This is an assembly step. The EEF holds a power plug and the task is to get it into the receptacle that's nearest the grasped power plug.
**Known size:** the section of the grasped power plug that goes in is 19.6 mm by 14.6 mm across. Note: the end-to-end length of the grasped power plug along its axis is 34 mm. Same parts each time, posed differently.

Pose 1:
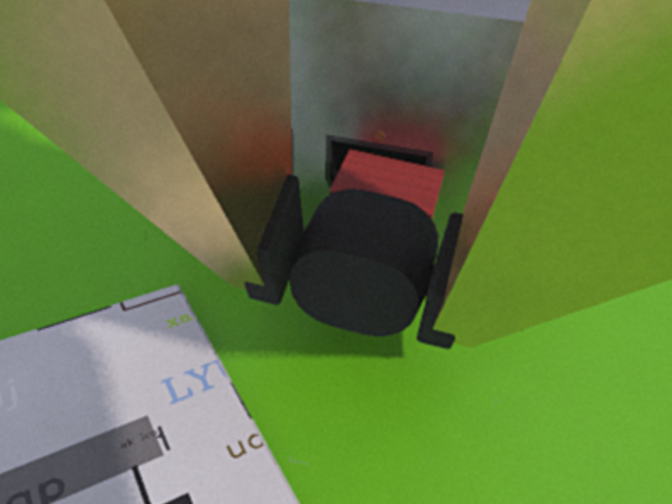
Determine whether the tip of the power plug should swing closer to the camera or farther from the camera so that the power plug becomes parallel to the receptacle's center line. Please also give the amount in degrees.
0.0 deg
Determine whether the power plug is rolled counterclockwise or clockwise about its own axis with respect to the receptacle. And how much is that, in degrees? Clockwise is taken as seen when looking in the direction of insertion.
3.2 deg clockwise
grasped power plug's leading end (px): [391, 190]
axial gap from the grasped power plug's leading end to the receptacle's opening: 1.8 mm

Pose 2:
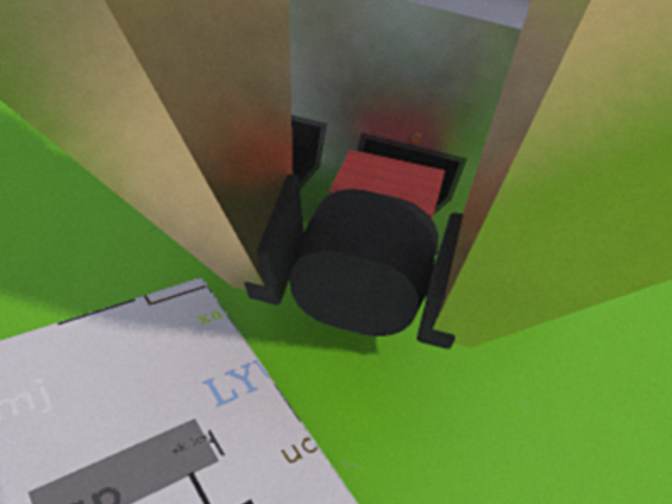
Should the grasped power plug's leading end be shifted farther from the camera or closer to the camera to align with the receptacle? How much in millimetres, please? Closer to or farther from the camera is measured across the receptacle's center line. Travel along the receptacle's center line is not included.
0.5 mm closer
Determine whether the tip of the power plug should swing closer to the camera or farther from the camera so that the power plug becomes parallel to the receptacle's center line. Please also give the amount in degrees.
0.7 deg closer
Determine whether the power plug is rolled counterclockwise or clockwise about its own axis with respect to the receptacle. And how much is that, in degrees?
4.5 deg counterclockwise
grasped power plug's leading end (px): [391, 190]
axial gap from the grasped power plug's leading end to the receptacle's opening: 3.7 mm

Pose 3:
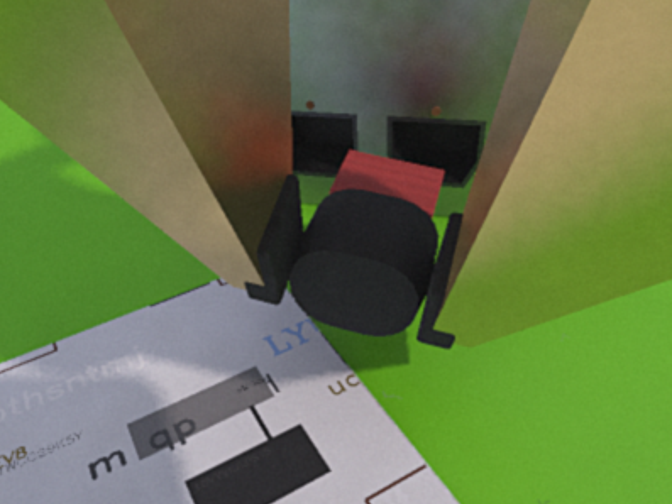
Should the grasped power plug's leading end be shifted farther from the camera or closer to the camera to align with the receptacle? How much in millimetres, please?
0.2 mm farther
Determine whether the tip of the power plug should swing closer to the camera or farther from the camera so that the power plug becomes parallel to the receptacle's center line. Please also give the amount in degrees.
0.0 deg
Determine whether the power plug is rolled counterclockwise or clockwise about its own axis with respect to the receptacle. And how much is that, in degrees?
9.3 deg clockwise
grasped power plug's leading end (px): [391, 190]
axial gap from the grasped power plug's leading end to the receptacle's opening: 20.4 mm

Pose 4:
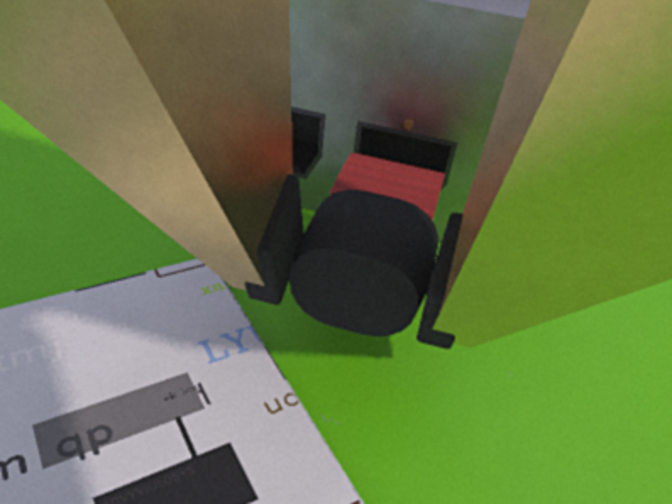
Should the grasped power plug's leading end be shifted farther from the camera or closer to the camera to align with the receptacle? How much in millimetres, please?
0.0 mm
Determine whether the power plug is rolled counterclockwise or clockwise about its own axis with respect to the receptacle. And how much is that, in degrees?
0.0 deg
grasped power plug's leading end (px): [391, 193]
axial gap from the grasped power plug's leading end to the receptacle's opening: 11.5 mm

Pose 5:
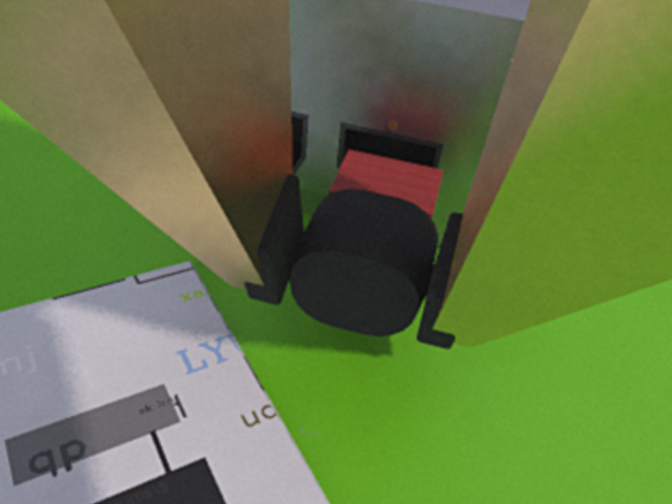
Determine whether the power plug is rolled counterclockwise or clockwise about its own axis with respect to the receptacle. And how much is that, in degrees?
0.0 deg
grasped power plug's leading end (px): [390, 189]
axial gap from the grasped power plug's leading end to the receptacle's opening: 7.9 mm
